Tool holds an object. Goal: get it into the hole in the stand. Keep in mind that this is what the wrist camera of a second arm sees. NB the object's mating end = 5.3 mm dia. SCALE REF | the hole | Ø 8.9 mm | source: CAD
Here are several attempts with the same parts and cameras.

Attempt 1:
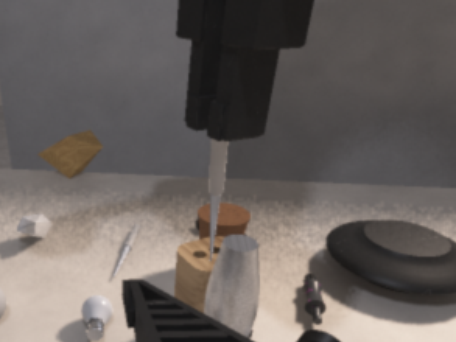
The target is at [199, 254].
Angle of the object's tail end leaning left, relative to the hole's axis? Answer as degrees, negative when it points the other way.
2
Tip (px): [210, 260]

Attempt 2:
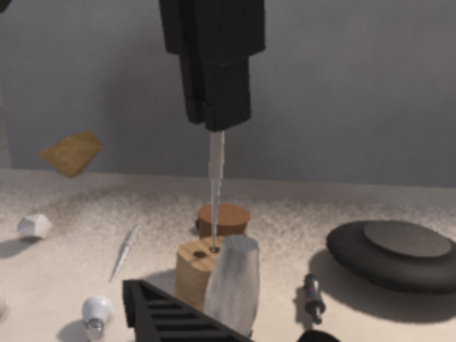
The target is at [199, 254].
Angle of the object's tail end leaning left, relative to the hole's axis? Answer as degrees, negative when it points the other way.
4
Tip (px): [213, 252]

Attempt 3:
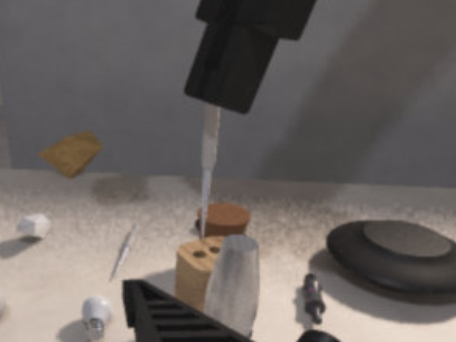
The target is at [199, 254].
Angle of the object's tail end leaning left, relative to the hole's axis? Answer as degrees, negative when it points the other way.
1
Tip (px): [202, 239]

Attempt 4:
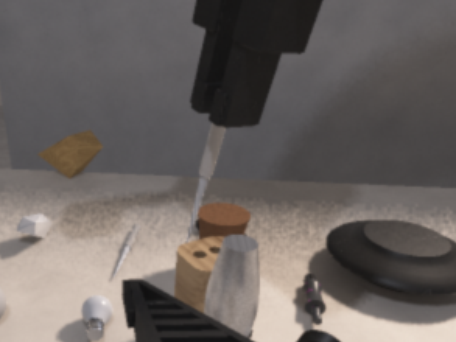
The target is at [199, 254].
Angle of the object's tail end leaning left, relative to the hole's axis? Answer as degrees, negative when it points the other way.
-9
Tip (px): [186, 243]

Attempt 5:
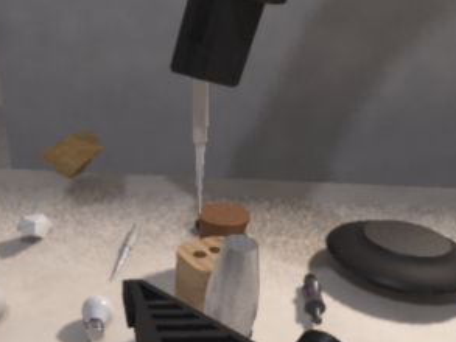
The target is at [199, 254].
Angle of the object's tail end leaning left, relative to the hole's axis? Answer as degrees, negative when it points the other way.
4
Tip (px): [199, 213]

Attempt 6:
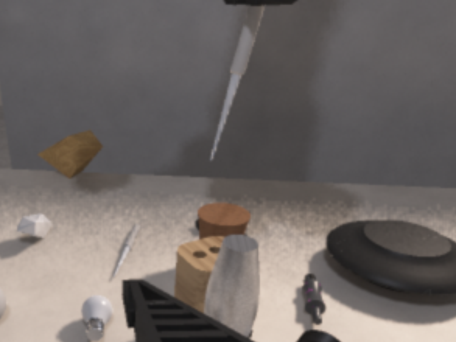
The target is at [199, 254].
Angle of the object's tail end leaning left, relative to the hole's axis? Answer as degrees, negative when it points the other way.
-11
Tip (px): [211, 160]

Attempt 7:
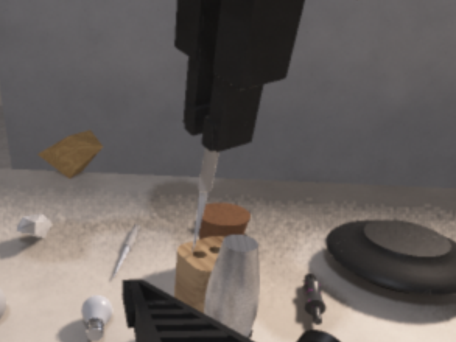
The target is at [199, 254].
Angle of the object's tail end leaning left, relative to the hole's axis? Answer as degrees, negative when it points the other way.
-4
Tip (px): [192, 251]

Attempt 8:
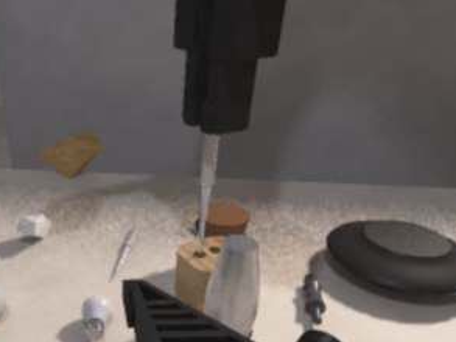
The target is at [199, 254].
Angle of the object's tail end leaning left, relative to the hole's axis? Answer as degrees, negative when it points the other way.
0
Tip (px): [199, 253]
